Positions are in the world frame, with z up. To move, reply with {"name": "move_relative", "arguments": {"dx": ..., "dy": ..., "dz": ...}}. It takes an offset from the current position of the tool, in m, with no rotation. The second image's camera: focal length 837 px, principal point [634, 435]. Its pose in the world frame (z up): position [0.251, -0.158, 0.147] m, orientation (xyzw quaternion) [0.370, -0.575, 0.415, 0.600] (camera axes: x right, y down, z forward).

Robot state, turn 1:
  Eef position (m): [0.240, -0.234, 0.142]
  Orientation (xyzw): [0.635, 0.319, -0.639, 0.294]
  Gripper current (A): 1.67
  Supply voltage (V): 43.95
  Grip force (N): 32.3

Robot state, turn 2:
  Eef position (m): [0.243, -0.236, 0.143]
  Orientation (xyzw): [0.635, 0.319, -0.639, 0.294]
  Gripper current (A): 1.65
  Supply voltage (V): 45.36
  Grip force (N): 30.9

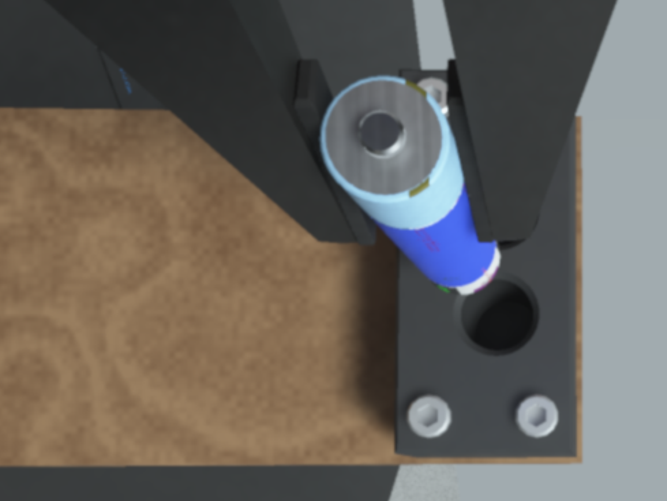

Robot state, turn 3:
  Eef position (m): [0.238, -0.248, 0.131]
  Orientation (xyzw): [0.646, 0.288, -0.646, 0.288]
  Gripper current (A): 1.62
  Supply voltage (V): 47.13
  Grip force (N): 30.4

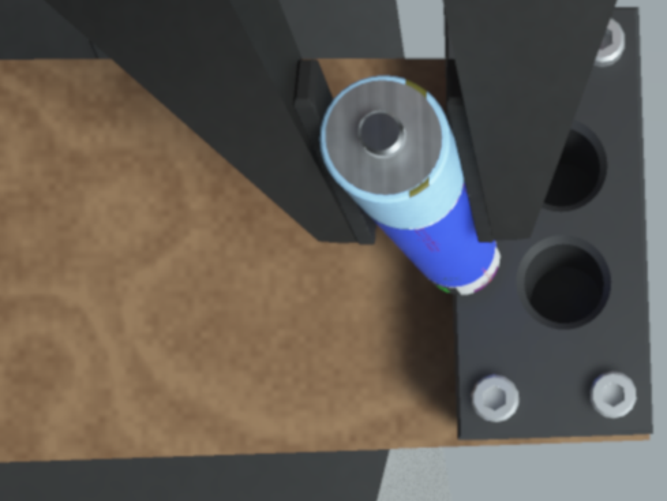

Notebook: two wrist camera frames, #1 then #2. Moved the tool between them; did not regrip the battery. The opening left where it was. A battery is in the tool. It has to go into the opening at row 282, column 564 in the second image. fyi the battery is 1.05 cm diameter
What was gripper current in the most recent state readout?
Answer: 1.62 A
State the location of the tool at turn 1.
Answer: [0.240, -0.234, 0.142]
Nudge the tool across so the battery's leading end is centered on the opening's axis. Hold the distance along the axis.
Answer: {"name": "move_relative", "arguments": {"dx": -0.003, "dy": 0.001, "dz": 0.014}}
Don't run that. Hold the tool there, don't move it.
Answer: {"name": "move_relative", "arguments": {"dx": 0.000, "dy": 0.000, "dz": 0.000}}
